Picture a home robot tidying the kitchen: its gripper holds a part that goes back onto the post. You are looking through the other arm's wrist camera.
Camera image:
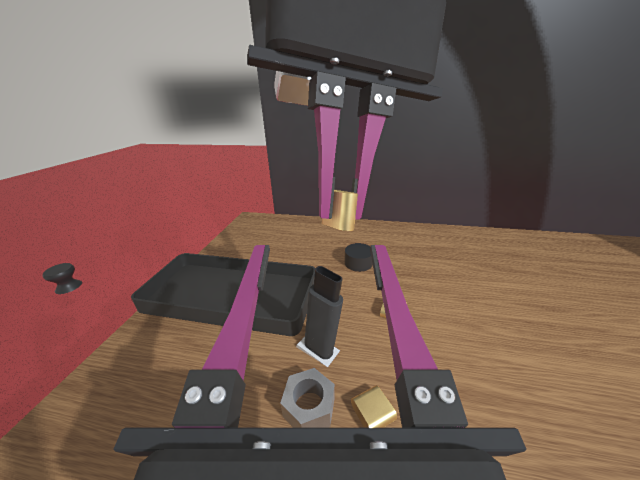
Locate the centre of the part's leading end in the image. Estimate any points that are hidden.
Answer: (337, 226)
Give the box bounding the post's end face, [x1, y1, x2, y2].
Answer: [315, 265, 342, 282]
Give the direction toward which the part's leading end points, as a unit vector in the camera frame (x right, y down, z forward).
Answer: [-0.08, 0.97, 0.24]
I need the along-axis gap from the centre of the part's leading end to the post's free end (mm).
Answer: 42.7 mm
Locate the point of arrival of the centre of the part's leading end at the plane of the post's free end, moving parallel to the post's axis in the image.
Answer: (330, 272)
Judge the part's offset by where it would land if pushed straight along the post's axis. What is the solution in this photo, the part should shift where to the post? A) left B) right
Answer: A
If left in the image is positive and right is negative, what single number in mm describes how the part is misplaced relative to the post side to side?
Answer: -1.4 mm
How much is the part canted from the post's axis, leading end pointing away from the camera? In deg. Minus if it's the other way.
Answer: -21
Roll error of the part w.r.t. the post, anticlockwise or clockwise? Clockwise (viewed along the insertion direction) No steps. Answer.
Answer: clockwise
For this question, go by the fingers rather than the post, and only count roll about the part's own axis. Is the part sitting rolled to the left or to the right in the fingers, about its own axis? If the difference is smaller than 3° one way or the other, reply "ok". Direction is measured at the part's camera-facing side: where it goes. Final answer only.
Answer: right
